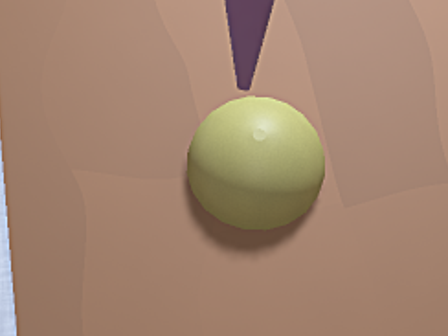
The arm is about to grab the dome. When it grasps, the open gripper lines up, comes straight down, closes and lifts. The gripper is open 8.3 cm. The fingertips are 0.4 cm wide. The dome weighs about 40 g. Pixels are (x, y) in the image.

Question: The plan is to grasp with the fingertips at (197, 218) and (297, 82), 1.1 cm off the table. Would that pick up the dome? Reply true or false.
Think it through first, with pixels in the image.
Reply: Way in: clear.
The fingers overlap it by 2.1 cm from their tips.
Width at the pads: 5.9 cm
Once gripped, the pads press on it about 25° from head-on.
Weight: about 40 g
Center of mass: (257, 154), 0.5 cm horizontally from the middle of where it's gripped
The pads can hold that.
Answer: true
